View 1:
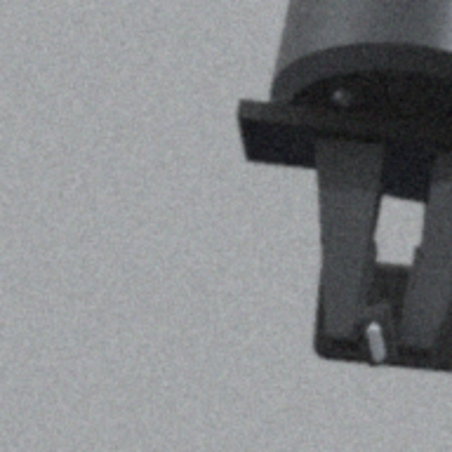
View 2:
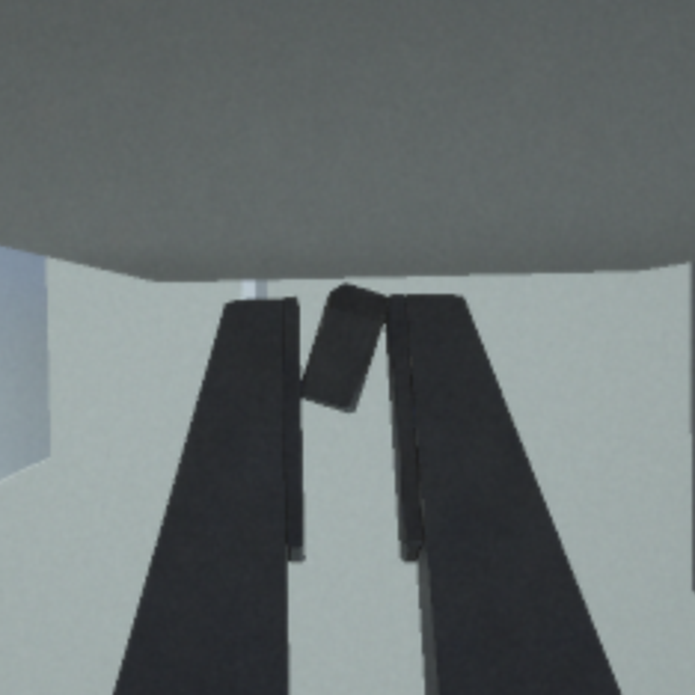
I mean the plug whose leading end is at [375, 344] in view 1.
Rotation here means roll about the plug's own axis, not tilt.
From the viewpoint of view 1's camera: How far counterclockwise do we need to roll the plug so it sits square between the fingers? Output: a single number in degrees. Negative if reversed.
-18
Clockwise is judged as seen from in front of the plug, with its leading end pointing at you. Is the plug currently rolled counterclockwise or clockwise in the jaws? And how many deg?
18° counterclockwise
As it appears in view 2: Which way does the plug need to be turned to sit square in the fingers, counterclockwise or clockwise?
counterclockwise
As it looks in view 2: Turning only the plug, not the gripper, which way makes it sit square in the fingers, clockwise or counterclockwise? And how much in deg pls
18° counterclockwise
